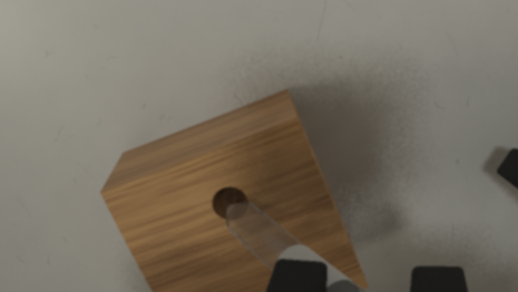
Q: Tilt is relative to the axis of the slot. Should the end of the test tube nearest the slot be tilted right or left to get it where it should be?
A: right

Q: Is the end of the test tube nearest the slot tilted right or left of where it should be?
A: left

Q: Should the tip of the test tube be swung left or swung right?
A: It should be swung right.

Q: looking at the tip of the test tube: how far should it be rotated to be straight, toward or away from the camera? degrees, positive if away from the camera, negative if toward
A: -3°

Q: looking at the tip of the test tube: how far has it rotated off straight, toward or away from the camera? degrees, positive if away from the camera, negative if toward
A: +3°

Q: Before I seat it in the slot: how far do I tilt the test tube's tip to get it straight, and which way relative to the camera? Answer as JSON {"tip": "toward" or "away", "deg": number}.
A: {"tip": "toward", "deg": 3}
